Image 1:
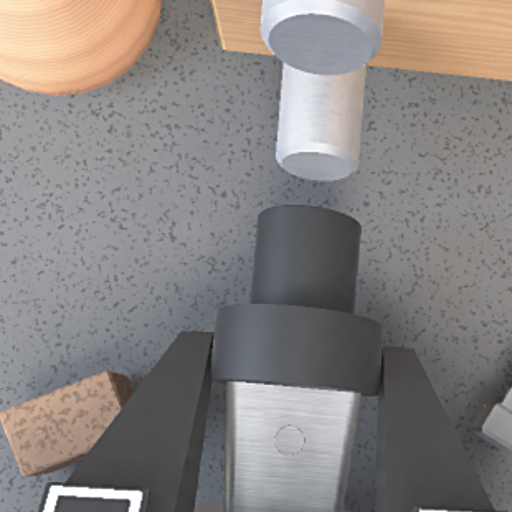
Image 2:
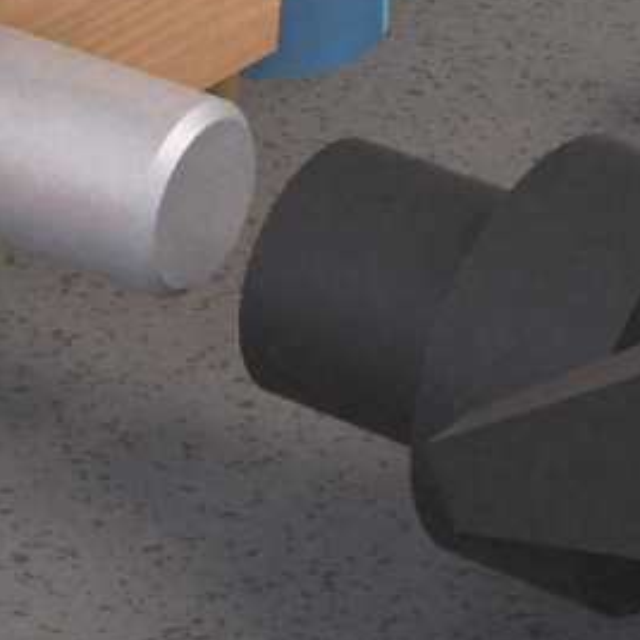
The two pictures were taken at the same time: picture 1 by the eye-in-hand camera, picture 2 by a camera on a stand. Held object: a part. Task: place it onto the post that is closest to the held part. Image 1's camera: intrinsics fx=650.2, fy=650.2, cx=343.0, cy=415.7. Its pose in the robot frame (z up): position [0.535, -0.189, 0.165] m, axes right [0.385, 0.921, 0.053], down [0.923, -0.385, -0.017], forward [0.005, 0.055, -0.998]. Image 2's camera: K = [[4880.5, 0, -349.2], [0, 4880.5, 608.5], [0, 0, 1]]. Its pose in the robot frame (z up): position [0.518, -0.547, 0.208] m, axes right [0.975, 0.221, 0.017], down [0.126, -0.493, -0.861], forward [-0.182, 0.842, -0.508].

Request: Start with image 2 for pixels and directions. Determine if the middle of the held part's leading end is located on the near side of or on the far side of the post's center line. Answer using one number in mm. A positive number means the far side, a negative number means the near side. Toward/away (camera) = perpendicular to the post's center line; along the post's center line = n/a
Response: 0

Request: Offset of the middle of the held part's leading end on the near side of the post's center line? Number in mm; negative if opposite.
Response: 0

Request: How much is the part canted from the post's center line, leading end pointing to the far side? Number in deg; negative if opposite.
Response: 0

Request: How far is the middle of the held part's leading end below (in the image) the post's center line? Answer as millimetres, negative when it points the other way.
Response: 2
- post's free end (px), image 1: (316, 167)
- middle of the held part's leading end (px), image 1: (309, 222)
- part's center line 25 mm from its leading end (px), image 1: (299, 336)
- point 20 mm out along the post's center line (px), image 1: (309, 258)
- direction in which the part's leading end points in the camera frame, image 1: [0.09, -1.00, 0.01]
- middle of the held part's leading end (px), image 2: (313, 264)
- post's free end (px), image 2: (205, 204)
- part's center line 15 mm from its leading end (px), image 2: (464, 320)
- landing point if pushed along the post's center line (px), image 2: (200, 224)
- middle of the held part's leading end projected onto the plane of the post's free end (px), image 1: (314, 169)

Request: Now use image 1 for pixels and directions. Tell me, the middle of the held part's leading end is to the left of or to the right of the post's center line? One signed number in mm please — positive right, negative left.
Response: -1
